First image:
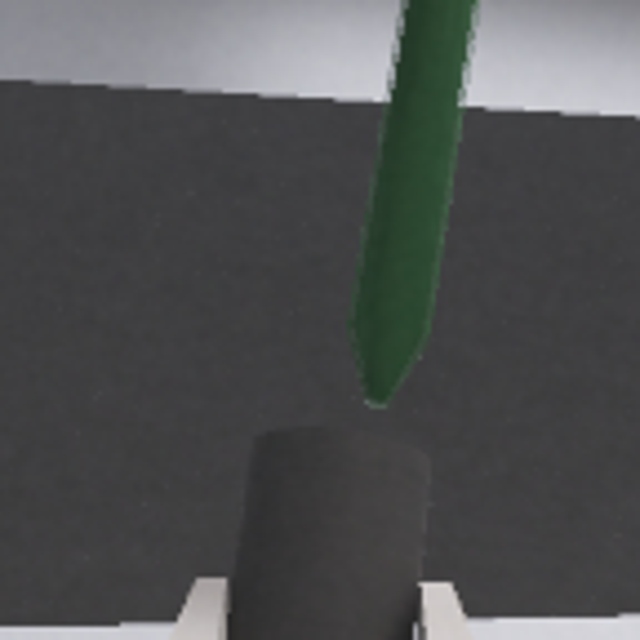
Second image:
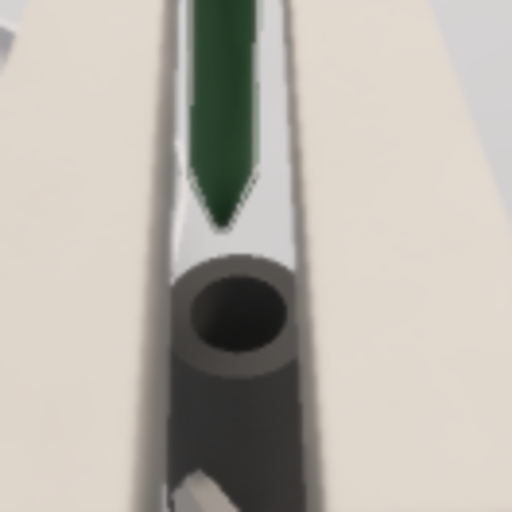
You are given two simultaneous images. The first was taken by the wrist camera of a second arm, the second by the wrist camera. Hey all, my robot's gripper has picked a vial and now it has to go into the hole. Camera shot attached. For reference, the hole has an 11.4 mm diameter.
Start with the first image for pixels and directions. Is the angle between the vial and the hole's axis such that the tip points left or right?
left

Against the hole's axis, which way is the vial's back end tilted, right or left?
right

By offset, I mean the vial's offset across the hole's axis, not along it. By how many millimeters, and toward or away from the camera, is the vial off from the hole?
5 mm away from the camera.

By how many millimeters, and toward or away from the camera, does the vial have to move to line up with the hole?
5 mm toward the camera.
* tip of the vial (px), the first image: [376, 405]
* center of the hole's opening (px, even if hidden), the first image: [340, 456]
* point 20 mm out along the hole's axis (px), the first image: [361, 269]
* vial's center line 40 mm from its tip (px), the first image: [431, 60]
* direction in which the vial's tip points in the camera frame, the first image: [-0.16, 0.92, -0.34]
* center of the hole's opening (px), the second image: [238, 313]
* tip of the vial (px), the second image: [221, 228]
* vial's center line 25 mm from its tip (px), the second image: [223, 40]
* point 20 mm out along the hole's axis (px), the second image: [235, 168]
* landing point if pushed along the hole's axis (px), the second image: [222, 278]
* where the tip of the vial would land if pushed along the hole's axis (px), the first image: [369, 472]
